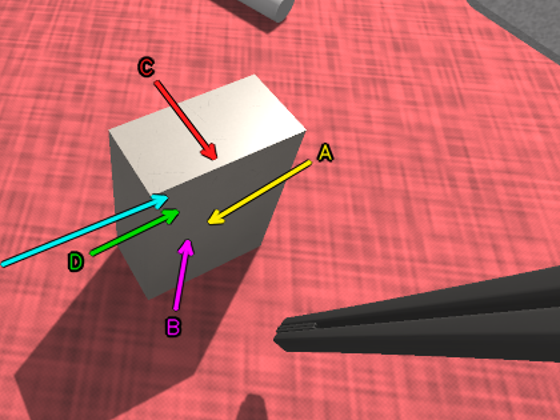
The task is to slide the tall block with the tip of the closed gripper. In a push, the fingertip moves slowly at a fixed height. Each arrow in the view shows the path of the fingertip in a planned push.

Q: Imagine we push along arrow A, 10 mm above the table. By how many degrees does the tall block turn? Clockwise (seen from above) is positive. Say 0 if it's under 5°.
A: 0
